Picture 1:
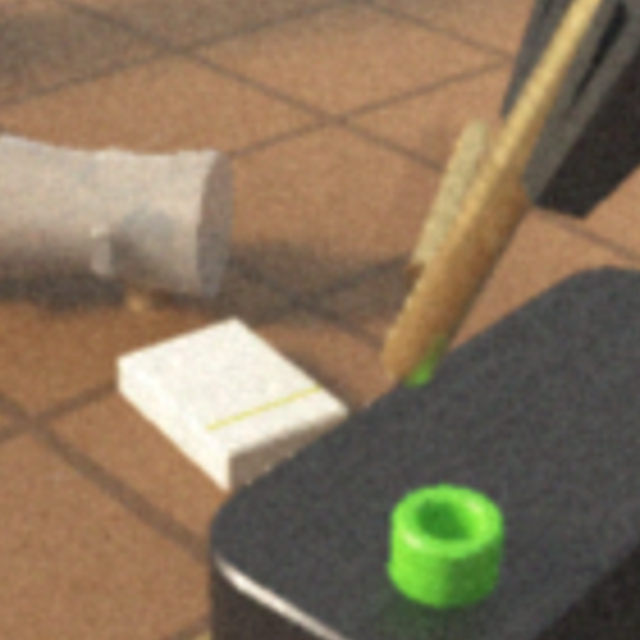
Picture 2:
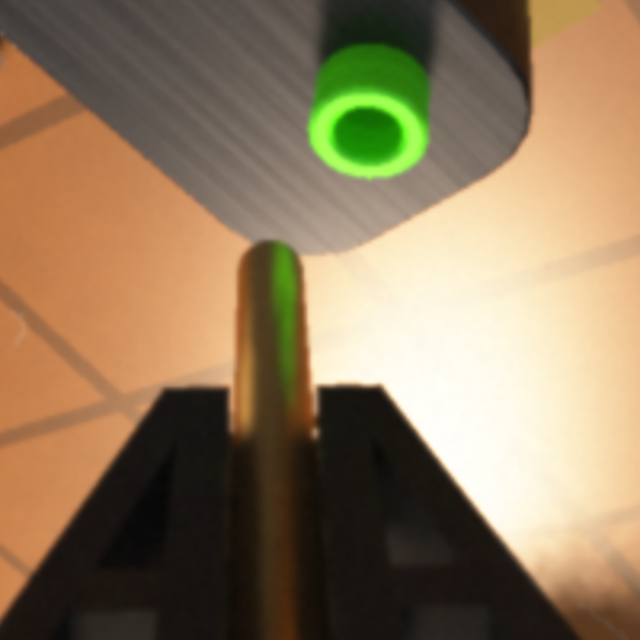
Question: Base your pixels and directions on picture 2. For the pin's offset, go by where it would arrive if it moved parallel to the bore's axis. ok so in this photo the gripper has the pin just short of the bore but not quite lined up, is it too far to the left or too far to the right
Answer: too far to the left

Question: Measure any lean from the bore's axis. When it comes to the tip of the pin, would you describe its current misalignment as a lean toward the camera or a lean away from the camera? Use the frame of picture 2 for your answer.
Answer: Away

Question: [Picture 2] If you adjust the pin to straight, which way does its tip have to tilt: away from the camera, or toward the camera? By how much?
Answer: Toward the camera, 19 degrees

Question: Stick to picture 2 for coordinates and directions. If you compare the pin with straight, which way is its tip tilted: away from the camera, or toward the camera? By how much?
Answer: Away from the camera, 19 degrees

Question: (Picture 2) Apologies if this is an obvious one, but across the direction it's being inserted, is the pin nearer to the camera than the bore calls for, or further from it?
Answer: further

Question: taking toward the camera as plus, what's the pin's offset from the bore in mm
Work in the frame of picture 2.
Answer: -4.7 mm

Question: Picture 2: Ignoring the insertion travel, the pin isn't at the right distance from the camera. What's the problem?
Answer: It's too far from the camera.

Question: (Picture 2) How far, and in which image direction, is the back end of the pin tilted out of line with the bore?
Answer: 6° to the right

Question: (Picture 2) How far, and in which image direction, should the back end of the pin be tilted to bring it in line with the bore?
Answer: 6° to the left
